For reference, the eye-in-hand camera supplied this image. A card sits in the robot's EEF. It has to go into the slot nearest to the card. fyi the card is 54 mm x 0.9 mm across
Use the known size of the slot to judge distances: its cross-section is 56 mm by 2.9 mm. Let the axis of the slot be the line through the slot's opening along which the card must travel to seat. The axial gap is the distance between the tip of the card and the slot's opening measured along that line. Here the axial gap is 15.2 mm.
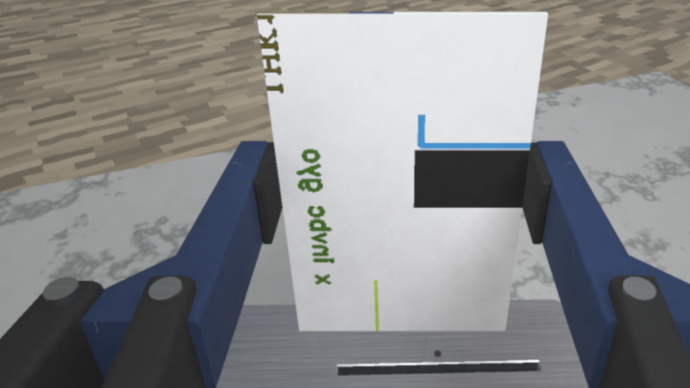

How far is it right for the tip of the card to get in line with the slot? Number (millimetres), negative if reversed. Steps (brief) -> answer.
Tip at (402, 330), slot at (438, 367)
Gap along the axis ≈ 15.2 mm
Pushed straight in, it lands at (402, 368)
Its miss has a component of 36.5 px left
Scale that way ≈ 3.62 px/mm
Offset = 36.5 / 3.62 = 10.1 mm
Final answer: +10.1
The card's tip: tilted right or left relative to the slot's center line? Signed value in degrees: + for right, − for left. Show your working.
Tip at (402, 330)
50 mm back along its center line: (402, 172)
If it were straight, that would be at (402, 172)
The difference has a component of 0.0 px right
At about 4.58 px/mm, that's 0.0 / 4.58 = 0.0 mm
Its upper end leans asin(0.0 / 50) = 0° that way
Final answer: 0
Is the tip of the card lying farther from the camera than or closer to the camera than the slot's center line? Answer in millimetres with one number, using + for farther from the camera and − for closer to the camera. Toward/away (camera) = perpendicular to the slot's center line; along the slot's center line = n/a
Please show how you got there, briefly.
Tip at (402, 330), slot at (438, 367)
Gap along the axis ≈ 15.2 mm
Pushed straight in, it lands at (402, 368)
Its miss has a component of 1.8 px closer to the camera
Scale that way ≈ 3.08 px/mm
Offset = 1.8 / 3.08 = 0.6 mm
Final answer: -0.6
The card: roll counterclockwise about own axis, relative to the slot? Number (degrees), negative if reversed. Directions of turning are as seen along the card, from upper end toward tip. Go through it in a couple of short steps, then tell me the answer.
Across its tip, its midline runs from (304, 330) to (499, 330)
Matched to the slot, that would run from (304, 332) to (499, 328)
So it's rolled about 2° clockwise
Final answer: -2
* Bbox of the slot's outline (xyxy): [337, 361, 540, 374]
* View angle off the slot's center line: 38°
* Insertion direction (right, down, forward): [0.00, 0.86, 0.52]
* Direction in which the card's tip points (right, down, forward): [0.00, 0.86, 0.52]
